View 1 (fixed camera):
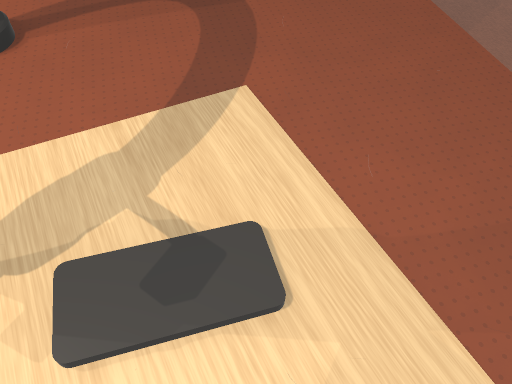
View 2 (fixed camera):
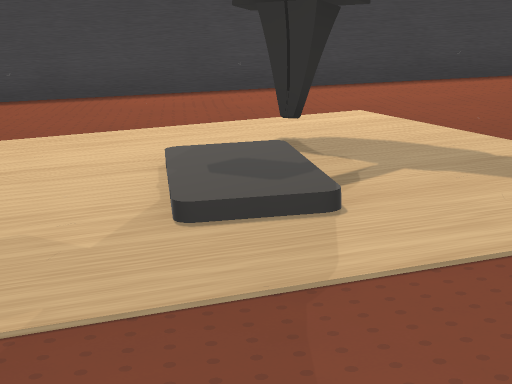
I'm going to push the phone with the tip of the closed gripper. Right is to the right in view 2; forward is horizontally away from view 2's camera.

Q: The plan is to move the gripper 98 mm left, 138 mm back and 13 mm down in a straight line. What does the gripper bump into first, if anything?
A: The phone
